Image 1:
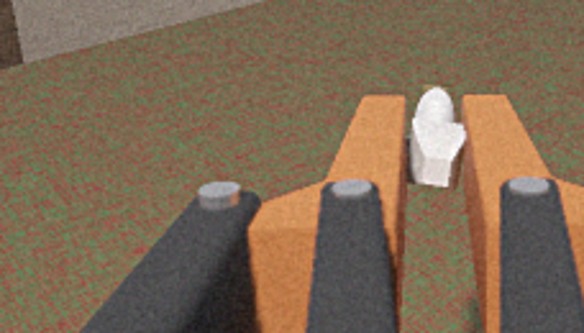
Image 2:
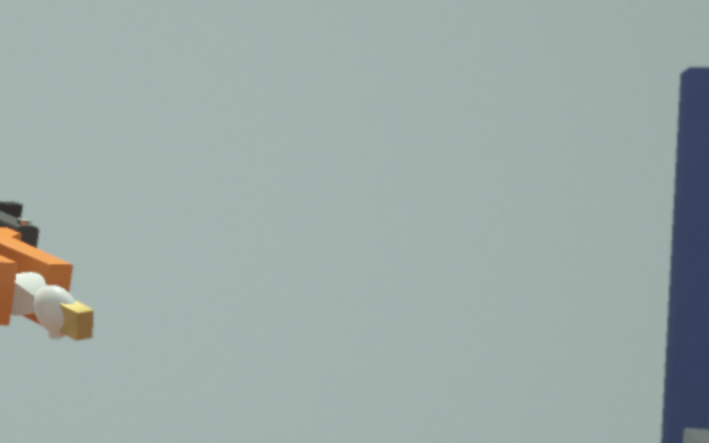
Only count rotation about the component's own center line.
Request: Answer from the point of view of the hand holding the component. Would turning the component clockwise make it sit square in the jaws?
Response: no
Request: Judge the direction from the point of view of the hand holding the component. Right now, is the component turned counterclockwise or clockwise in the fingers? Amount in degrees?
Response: 9° clockwise
